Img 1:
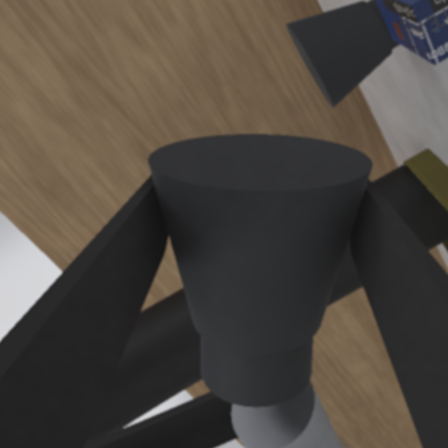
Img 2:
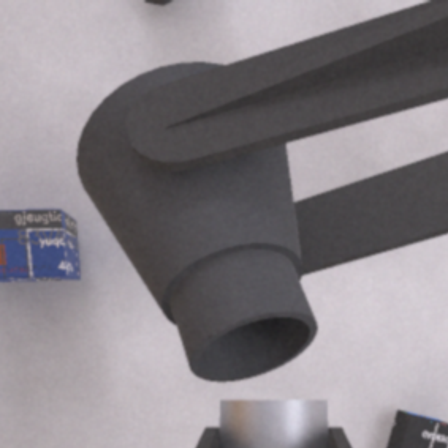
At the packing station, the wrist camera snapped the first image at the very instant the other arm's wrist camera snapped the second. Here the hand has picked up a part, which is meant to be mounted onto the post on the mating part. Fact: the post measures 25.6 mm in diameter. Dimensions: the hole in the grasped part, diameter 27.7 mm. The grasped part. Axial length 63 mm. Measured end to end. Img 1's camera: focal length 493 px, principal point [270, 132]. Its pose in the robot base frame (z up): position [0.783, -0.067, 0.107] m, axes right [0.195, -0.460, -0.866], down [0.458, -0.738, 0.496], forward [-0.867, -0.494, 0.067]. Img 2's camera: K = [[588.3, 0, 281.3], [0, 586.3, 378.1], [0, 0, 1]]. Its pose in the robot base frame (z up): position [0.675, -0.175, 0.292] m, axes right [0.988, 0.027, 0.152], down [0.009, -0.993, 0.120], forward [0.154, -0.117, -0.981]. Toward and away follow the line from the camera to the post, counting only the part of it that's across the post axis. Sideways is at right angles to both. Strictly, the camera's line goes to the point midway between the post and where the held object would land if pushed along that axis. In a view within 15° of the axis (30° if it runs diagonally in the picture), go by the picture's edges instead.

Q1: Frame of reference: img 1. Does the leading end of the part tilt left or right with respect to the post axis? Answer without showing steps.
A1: Left
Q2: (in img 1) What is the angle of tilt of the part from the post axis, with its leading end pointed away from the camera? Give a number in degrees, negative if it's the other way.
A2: -10.0
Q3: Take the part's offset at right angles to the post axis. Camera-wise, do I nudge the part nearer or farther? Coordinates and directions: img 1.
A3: nearer
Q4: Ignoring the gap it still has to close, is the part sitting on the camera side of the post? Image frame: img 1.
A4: No
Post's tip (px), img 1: [272, 403]
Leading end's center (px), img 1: [256, 366]
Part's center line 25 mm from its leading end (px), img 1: [258, 287]
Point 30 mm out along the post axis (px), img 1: [237, 342]
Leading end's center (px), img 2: [255, 349]
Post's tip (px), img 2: [273, 400]
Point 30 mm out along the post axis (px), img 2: [274, 275]
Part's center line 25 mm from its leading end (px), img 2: [224, 266]
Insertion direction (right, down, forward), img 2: [0.00, 1.00, -0.05]
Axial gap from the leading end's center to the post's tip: 11.9 mm
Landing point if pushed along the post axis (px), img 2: [255, 400]
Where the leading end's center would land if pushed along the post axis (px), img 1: [269, 389]
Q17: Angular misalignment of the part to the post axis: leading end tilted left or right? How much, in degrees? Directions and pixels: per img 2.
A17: 18.5° right
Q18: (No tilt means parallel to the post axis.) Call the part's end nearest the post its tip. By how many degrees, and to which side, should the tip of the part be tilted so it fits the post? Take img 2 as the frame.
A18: 18.5° to the left
